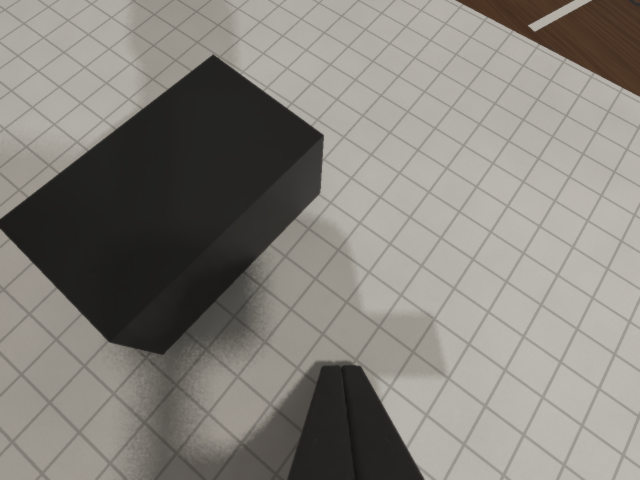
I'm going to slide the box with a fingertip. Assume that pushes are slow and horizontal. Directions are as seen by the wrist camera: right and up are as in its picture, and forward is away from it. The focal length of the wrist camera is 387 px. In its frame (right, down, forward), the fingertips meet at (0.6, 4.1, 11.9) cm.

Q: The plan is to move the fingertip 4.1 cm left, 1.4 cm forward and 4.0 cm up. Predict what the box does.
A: It slides along with almost no turn.
